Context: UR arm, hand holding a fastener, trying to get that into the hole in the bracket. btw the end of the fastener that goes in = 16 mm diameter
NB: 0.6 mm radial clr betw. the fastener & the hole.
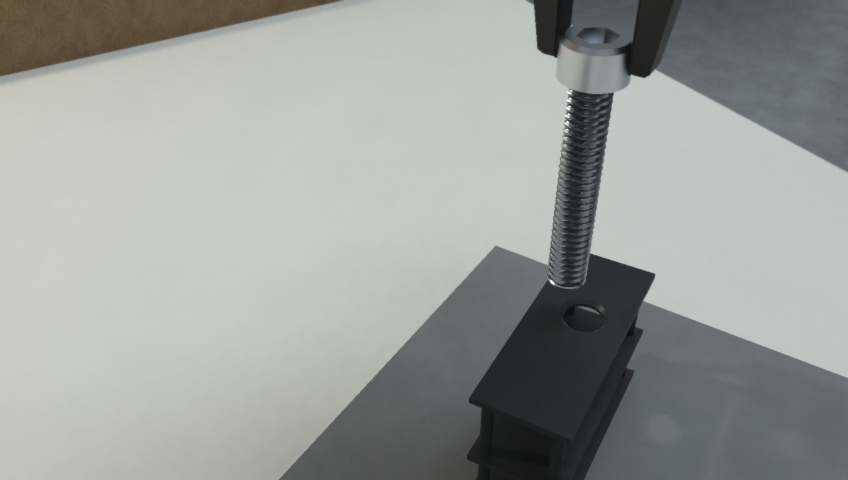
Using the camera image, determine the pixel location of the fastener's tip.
(566, 278)
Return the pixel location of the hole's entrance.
(583, 315)
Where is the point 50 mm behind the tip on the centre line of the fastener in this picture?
(579, 174)
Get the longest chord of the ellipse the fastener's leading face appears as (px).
36 px
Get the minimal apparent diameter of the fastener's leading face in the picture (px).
22 px
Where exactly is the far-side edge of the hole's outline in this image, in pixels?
(585, 301)
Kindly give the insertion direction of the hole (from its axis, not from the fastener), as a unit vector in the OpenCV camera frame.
[0.01, 0.79, 0.61]
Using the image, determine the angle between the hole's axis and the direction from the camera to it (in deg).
48 degrees
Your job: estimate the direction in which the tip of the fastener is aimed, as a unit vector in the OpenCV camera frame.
[0.01, 0.79, 0.61]
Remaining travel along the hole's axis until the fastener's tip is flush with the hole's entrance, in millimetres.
19.6 mm
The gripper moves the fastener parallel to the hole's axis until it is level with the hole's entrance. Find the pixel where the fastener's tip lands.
(561, 313)
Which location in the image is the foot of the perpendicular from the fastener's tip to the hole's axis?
(589, 279)
